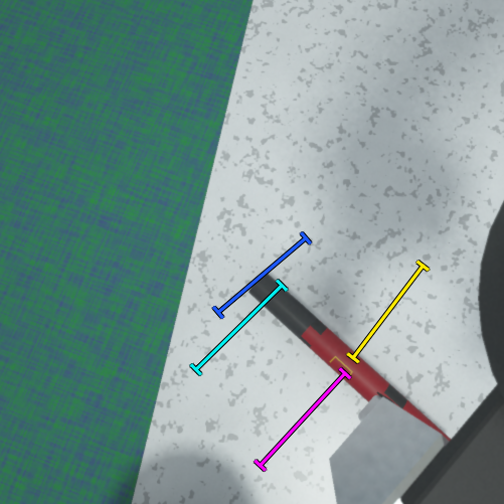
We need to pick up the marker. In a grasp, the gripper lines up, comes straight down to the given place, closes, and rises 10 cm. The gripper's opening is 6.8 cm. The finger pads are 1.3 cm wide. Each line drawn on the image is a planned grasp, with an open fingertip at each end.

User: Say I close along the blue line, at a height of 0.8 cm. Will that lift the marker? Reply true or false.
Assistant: true
